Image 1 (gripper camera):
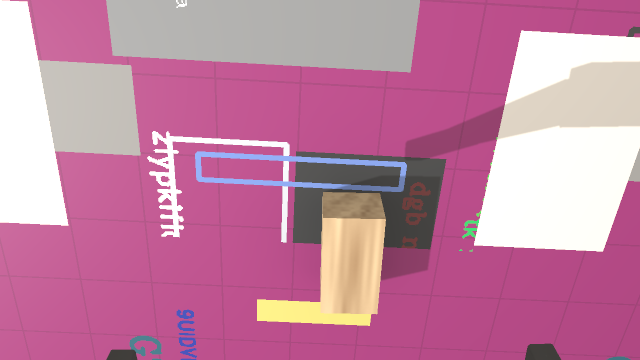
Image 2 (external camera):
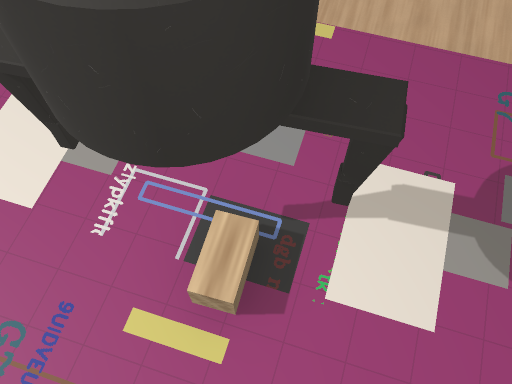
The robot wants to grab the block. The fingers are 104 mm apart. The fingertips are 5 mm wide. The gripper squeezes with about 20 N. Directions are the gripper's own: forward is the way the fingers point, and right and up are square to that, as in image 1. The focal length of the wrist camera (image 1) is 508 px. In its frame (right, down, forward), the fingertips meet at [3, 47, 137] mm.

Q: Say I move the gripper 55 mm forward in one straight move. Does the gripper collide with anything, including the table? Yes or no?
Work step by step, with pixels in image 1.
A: Path of the gripper's tip: [330, 356] to [328, 243]
Height above the table: 78 mm to 23 mm
Nothing is in the way.
Answer: No

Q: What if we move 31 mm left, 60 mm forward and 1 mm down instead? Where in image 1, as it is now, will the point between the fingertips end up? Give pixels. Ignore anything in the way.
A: [244, 240]

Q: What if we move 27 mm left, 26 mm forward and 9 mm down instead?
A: [245, 319]

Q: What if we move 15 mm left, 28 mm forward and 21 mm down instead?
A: [285, 343]

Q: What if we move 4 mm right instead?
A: [345, 356]
